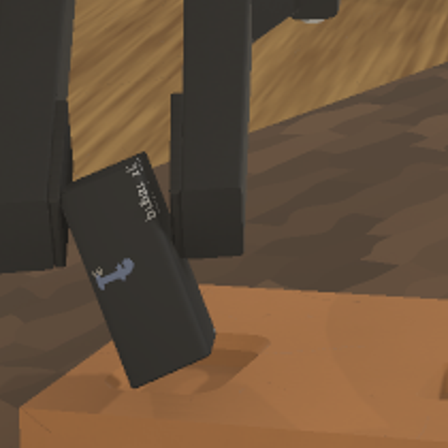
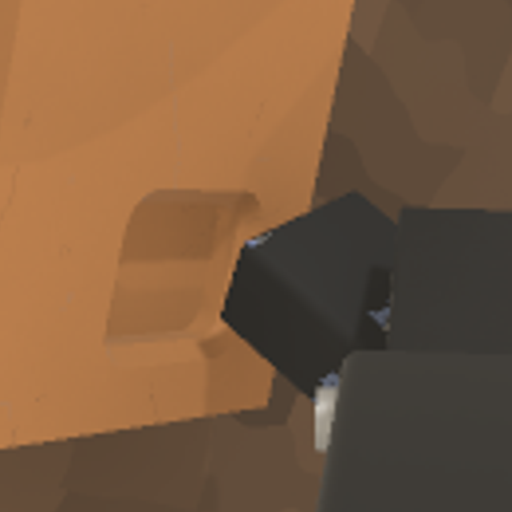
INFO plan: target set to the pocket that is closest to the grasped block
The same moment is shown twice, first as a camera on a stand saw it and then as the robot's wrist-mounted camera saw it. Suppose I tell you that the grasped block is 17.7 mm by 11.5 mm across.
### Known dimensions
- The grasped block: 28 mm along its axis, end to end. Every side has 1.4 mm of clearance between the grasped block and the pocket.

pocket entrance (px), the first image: (189, 361)
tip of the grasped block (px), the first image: (175, 361)
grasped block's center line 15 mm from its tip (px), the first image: (136, 259)
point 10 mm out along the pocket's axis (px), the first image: (187, 292)
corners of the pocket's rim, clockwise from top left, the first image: (110, 383), (175, 333), (264, 340), (204, 390)
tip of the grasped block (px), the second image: (288, 253)
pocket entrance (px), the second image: (187, 277)
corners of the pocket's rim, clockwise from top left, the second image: (140, 207), (256, 208), (229, 340), (112, 352)
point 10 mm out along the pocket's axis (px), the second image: (270, 304)
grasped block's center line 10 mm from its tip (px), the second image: (356, 312)
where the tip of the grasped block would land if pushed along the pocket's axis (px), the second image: (255, 243)
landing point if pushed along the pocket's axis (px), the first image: (176, 391)

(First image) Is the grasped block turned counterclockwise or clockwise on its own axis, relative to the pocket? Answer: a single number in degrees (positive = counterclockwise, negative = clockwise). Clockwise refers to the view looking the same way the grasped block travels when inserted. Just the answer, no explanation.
24

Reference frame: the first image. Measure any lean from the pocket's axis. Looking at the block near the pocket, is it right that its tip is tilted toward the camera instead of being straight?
Yes

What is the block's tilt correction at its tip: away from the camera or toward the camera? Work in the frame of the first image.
The tip needs 11° away from the camera.

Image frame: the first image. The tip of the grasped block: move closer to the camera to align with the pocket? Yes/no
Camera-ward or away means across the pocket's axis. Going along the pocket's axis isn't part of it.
no

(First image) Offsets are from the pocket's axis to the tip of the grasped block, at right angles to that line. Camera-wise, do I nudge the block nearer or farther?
farther

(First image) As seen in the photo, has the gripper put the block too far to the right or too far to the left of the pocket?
It has put it too far to the left.

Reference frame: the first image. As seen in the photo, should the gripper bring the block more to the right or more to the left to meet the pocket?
It should bring it more to the right.

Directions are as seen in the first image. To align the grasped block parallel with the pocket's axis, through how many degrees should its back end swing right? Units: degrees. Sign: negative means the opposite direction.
19
